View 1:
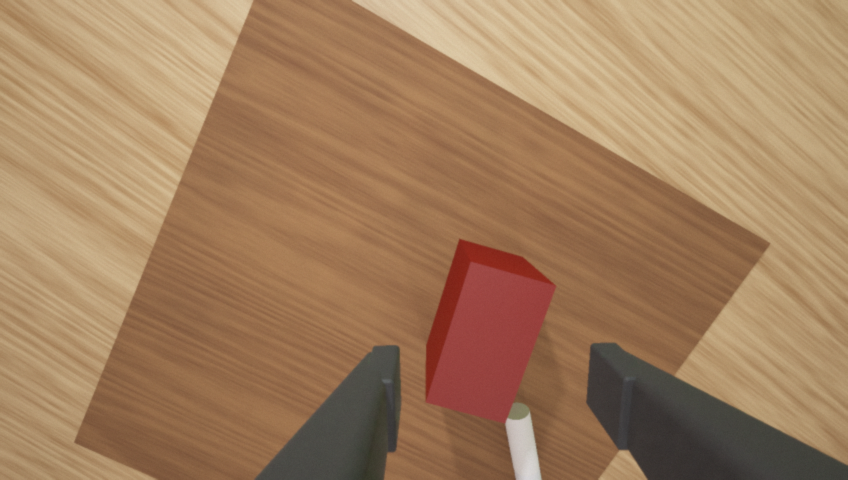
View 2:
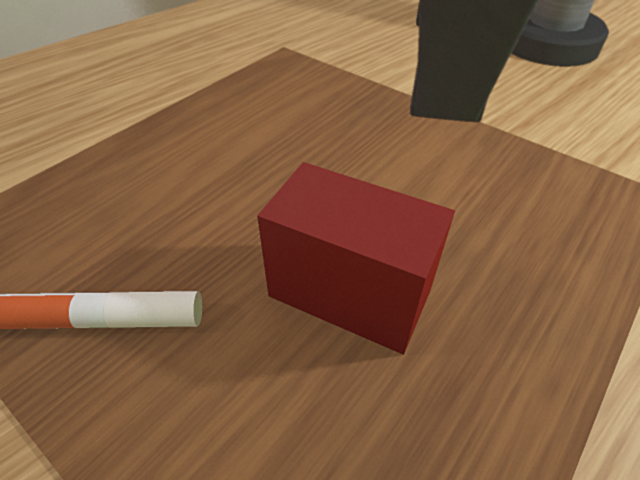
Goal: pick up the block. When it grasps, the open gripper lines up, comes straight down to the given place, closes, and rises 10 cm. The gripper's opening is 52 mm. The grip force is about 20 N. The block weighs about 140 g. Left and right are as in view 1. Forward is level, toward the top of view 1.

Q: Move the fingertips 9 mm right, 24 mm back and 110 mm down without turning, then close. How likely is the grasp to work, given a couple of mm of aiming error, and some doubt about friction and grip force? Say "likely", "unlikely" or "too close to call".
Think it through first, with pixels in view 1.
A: Open fingertips: (429, 309) and (517, 308)
Their height above the table: 8 mm
Way in: clear.
The fingers overlap it by 49 mm from their tips.
Width at the pads: 46 mm
Once gripped, the pads press on it about 10° from head-on.
Weight: about 140 g
Center of mass: (479, 321), 1 mm horizontally from the middle of where it's gripped
The pads can hold that.
Answer: likely
